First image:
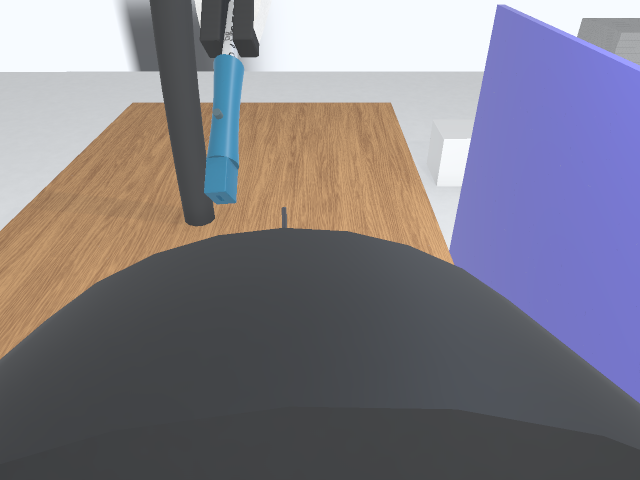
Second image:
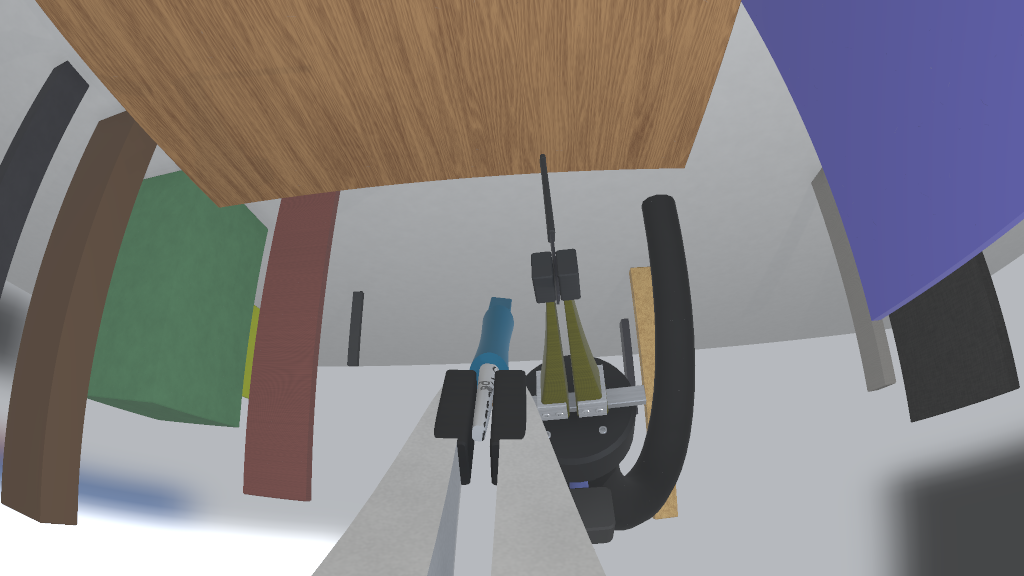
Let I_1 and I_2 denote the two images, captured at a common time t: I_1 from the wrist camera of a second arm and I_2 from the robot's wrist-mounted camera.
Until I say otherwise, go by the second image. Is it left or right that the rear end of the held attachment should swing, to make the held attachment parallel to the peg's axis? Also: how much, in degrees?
right, 0.6°
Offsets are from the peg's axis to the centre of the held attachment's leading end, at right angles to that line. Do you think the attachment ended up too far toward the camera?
No
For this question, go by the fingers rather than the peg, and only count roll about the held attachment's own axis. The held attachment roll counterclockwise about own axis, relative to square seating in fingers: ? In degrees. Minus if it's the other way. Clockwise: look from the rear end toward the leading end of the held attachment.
-5.8
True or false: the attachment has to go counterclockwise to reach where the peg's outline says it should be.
True.
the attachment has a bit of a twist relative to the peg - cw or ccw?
cw
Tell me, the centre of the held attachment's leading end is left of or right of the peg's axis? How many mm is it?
left, 23.7 mm
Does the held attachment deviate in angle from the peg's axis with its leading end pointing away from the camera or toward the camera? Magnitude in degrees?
away, 21.3°
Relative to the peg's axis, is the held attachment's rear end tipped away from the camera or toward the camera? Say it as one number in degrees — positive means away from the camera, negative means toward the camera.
-21.3
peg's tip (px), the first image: (284, 207)
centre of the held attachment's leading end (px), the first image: (220, 198)
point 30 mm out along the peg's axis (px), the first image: (283, 126)
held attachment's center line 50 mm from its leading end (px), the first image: (228, 83)
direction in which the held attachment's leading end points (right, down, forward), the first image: [0.00, 0.96, -0.28]
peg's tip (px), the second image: (558, 300)
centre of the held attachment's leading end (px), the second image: (500, 312)
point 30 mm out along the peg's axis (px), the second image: (563, 352)
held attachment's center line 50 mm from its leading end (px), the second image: (490, 364)
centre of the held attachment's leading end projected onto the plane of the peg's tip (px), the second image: (500, 306)
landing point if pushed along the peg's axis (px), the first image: (220, 207)
